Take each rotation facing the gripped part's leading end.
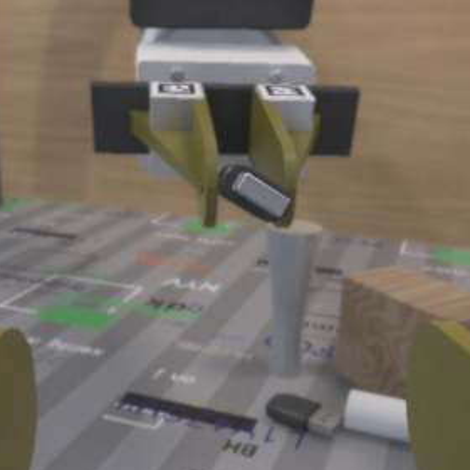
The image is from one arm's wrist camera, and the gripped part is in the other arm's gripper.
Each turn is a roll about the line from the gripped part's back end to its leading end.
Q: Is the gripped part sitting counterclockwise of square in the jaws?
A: No
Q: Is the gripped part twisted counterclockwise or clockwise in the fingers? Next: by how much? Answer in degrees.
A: 31 deg clockwise
